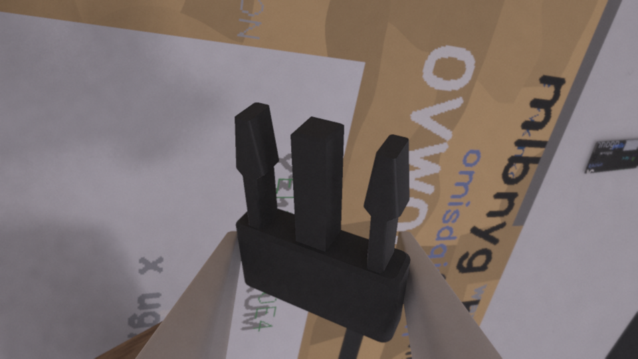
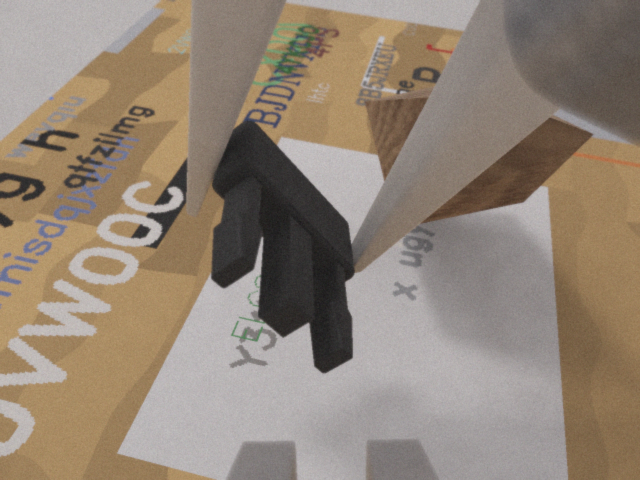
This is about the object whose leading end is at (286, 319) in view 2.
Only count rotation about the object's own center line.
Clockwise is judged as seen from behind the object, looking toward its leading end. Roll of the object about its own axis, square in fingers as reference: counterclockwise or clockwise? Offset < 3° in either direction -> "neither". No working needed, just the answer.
Counterclockwise
